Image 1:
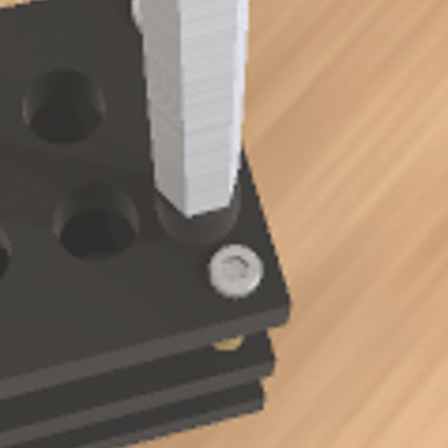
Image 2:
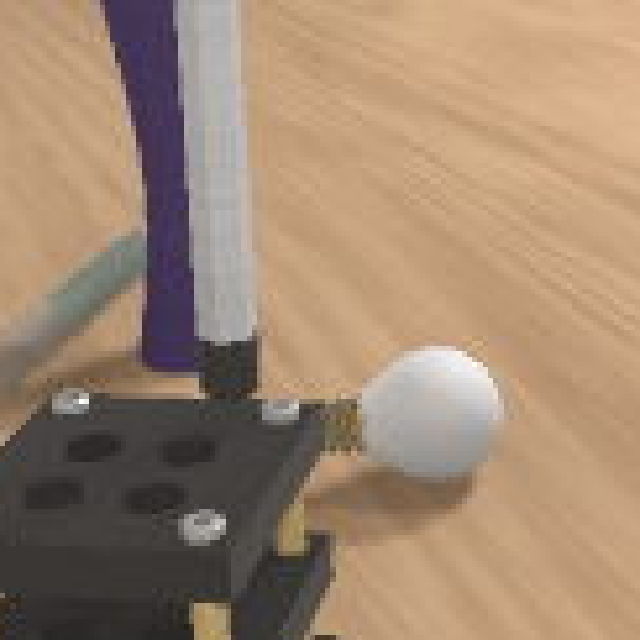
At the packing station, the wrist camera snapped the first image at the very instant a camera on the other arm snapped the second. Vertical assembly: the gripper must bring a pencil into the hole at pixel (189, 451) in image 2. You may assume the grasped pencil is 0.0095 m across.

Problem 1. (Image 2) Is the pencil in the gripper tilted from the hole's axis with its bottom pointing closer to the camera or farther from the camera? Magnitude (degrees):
Farther, 3 deg
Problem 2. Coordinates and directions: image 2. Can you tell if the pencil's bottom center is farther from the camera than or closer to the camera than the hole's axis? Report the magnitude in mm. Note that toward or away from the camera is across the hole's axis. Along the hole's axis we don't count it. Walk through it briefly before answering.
Image 2: bottom at (230, 392), hole at (189, 451)
Image 1: bottom at (197, 209), hole at (95, 222)
Let g be the gap along the axis, d the offset away from image 2's camera, and s the offset to the right in image 2
s ≈ 7.2 mm
In image 2 it looks 8.4 mm out along the axis: 0.91 g + 0.41 d - 0.01 s = 8.4
In image 1 it looks 11.9 mm across the axis (right is positive): 0.87 d + 0.49 s = 11.9
Solving: g = 5.0 mm, d = 9.6 mm
So: Farther, 9.6 mm
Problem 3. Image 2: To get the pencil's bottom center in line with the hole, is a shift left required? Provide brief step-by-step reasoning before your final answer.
Bottom at (230, 392), hole at (189, 451)
Gap along the axis ≈ 4.8 mm
Pushed straight in, it lands at (233, 420)
Its miss has a component of 46.5 px right
Scale that way ≈ 6.47 px/mm
Offset = 46.5 / 6.47 = 7.2 mm
So: Yes
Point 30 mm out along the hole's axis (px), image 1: (85, 110)
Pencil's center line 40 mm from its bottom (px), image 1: (196, 58)
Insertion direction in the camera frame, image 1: [-0.03, 0.26, 0.96]
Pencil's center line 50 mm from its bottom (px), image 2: (212, 91)
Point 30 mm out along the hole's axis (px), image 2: (173, 266)
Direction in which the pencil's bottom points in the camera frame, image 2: [0.02, 0.96, 0.27]
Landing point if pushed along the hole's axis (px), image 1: (196, 224)
